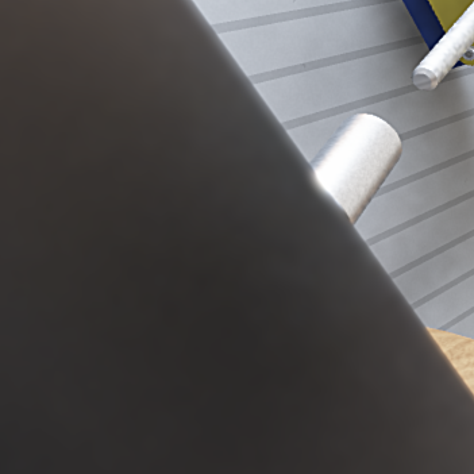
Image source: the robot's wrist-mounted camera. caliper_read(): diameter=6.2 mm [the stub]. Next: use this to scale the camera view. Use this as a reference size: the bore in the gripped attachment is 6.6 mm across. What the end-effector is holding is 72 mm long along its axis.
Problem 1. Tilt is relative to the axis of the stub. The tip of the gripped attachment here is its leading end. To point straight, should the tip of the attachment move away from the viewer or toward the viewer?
toward
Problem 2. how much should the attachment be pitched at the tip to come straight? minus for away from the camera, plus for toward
+9°
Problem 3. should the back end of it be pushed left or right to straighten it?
left
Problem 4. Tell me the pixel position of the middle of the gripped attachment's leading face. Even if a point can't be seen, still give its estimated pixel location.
(369, 142)
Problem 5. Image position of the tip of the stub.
(422, 81)
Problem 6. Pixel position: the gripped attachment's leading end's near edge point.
(386, 121)
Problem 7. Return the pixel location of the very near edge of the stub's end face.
(427, 75)
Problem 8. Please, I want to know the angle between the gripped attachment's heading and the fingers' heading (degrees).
41°
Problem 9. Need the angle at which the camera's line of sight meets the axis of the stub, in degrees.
46°
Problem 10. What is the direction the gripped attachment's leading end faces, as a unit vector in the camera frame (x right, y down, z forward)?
[0.59, -0.70, 0.40]
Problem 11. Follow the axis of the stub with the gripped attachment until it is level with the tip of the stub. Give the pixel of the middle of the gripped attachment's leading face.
(421, 81)
